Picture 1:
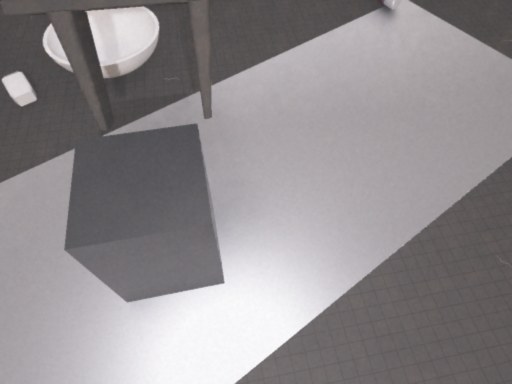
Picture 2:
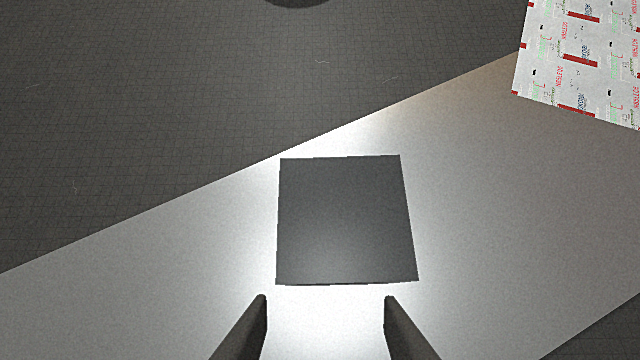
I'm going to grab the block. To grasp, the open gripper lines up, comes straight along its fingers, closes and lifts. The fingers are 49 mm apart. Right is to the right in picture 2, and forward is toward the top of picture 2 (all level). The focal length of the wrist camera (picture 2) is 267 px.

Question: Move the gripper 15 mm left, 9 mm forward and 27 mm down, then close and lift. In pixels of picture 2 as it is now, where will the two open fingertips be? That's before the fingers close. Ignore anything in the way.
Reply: [250, 288] and [343, 289]

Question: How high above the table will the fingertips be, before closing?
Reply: 49 mm

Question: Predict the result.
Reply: A finger hits the block on the way in.

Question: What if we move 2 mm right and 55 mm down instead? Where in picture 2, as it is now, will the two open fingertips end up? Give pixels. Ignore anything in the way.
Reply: [288, 305] and [369, 306]

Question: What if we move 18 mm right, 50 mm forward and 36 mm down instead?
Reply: [314, 217] and [393, 217]

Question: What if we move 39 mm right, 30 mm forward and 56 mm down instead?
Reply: [346, 255] and [421, 256]

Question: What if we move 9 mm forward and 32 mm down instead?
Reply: [280, 290] and [370, 290]
